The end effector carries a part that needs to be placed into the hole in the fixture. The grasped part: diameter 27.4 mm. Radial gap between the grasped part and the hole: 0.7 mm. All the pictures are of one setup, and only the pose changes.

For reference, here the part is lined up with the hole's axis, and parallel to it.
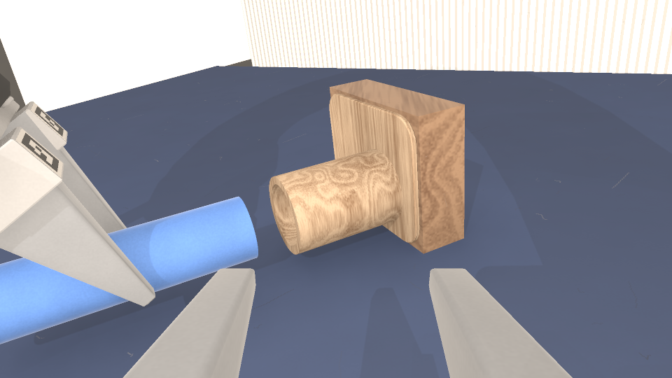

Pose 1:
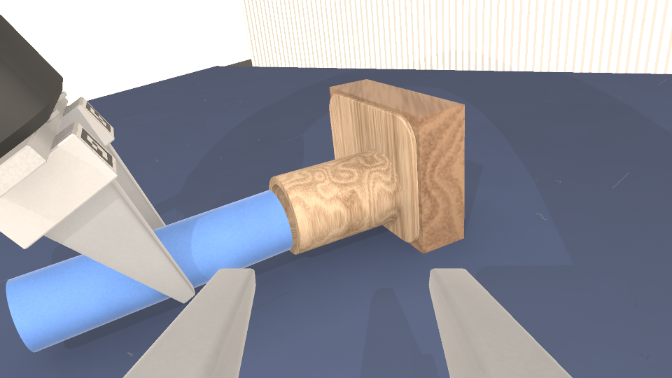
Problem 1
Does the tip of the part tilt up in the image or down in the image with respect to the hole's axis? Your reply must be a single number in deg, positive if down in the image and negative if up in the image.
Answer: -3
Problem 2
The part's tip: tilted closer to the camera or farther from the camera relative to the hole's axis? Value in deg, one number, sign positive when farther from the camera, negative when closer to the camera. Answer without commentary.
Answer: +1
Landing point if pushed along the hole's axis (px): x=285, y=217

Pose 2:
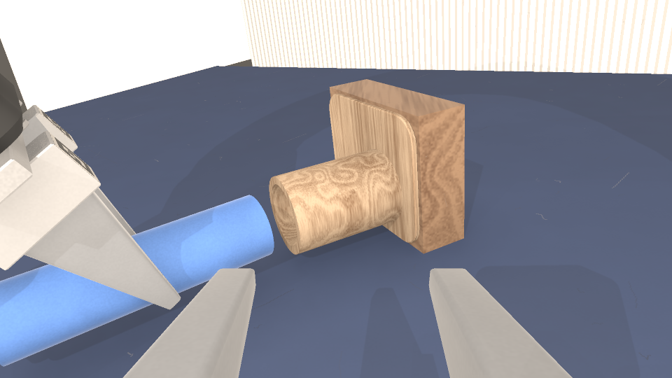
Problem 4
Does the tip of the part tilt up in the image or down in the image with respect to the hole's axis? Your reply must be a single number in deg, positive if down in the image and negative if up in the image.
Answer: -4
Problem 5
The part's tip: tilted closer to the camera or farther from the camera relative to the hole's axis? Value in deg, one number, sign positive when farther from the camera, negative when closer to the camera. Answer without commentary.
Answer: +7
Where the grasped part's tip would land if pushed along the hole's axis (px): x=284, y=217

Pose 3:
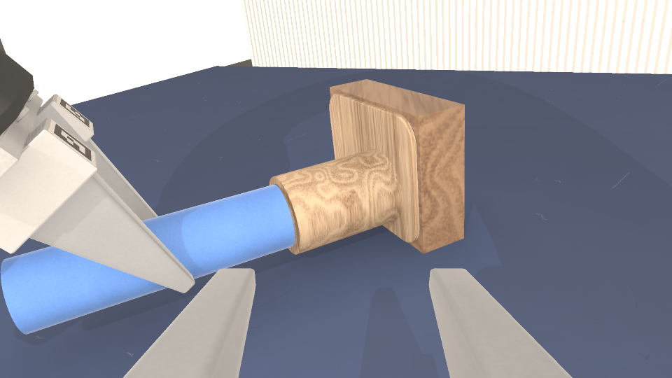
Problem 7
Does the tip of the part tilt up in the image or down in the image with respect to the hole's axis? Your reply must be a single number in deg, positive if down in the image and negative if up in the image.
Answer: 0
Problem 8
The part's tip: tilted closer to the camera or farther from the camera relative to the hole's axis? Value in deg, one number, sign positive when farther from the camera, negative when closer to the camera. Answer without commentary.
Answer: -1
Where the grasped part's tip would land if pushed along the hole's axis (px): x=288, y=213

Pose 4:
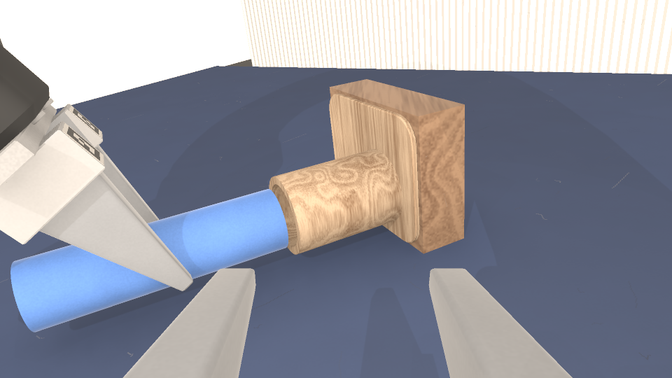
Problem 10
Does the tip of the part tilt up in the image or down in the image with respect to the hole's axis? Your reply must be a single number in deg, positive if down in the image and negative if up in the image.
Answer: 0
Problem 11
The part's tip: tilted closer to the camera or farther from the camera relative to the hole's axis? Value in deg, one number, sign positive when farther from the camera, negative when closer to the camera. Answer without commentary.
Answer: 0
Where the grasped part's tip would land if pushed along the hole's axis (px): x=282, y=216

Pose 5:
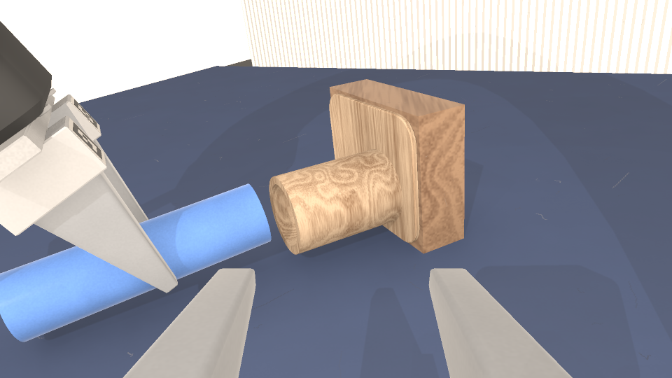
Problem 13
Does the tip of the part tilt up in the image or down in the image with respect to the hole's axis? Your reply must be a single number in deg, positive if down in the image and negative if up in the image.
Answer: -4
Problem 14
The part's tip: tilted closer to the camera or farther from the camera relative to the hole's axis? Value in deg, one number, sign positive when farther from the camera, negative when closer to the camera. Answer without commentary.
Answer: -3
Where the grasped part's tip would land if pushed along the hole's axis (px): x=278, y=206

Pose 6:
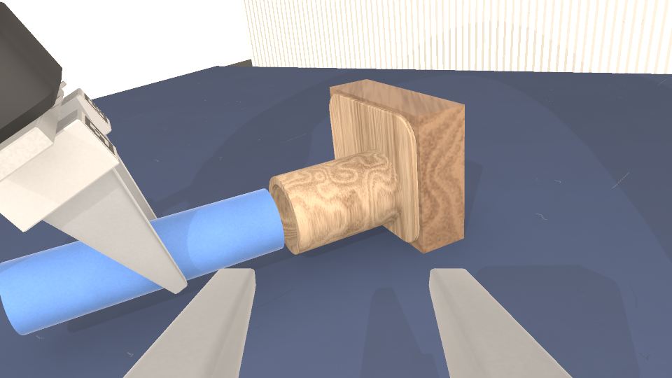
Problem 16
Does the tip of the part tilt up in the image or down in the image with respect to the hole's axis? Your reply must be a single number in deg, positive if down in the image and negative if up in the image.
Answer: 0
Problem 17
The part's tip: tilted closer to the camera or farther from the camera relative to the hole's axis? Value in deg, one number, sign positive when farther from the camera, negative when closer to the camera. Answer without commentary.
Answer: 0
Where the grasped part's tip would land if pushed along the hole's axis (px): x=283, y=215

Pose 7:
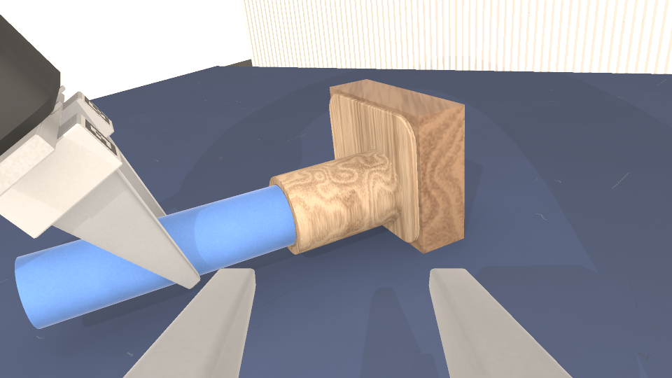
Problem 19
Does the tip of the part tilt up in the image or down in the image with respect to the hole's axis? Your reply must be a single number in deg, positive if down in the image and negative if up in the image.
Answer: 0
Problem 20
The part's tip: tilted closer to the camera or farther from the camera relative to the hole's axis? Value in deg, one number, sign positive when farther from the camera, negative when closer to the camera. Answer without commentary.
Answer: 0
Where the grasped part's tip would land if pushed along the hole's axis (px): x=283, y=214
